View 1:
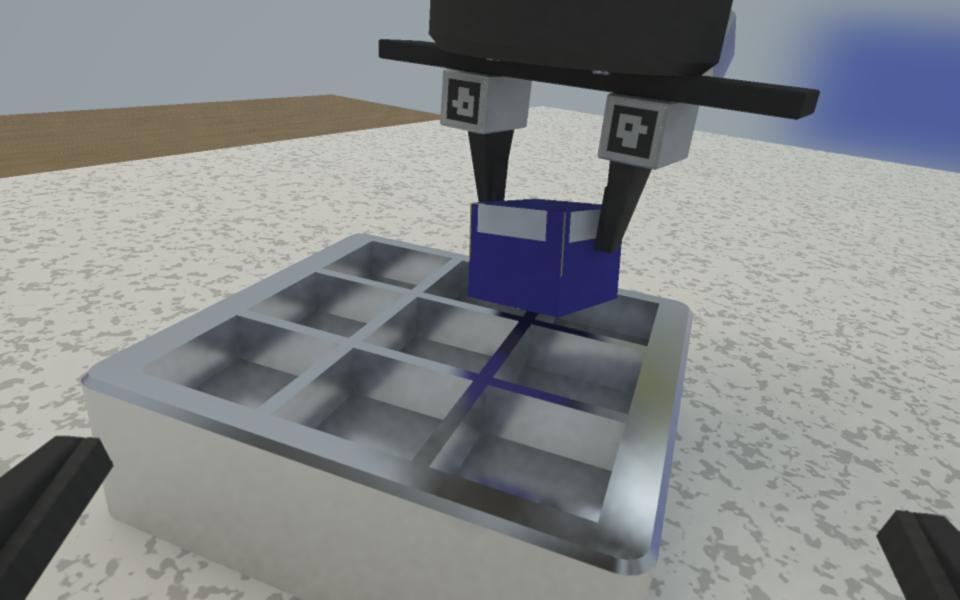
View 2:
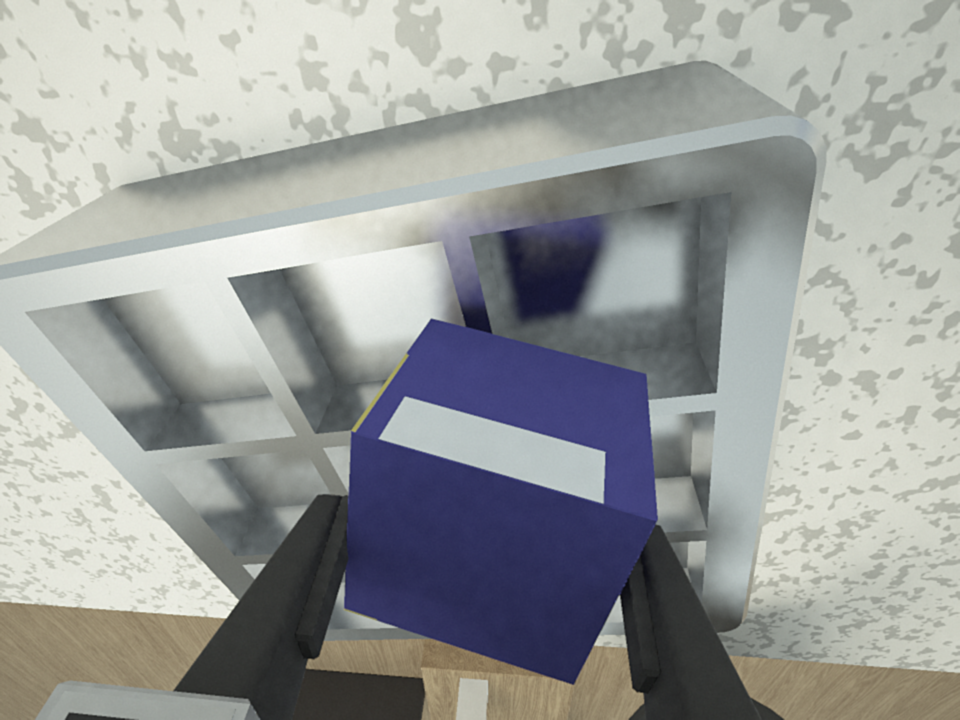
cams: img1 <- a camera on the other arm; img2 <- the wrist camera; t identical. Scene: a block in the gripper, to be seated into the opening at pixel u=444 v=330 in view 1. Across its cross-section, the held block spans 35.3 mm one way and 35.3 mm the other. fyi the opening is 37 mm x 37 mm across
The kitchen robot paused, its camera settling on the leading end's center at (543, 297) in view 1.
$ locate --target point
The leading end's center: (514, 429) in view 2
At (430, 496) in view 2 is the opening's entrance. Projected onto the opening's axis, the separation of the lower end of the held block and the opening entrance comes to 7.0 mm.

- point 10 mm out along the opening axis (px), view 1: (446, 301)
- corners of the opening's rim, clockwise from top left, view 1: (361, 341), (417, 296), (518, 321), (478, 373)
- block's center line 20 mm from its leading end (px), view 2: (491, 512)
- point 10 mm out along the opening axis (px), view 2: (423, 535)
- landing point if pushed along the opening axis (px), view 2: (515, 402)
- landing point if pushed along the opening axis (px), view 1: (540, 316)
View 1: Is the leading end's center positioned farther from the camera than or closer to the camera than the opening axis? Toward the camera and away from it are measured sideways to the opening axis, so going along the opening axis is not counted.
farther
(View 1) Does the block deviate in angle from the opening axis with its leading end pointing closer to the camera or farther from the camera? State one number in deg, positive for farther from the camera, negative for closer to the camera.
-11
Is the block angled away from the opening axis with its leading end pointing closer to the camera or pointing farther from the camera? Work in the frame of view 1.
closer
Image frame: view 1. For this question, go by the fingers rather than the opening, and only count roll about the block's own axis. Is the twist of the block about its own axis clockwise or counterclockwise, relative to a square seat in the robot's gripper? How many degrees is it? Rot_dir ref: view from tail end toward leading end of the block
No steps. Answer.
7 degrees clockwise
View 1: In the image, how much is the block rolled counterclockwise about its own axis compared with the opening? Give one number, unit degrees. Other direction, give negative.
-21
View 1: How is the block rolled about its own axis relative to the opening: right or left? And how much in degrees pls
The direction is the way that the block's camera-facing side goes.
21 degrees left
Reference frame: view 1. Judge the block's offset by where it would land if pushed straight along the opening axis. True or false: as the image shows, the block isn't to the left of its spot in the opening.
True
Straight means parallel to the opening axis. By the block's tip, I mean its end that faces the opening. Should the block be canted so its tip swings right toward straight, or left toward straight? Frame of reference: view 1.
Left
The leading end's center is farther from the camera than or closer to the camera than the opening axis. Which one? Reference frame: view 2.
closer
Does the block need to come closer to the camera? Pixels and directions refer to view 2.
No.
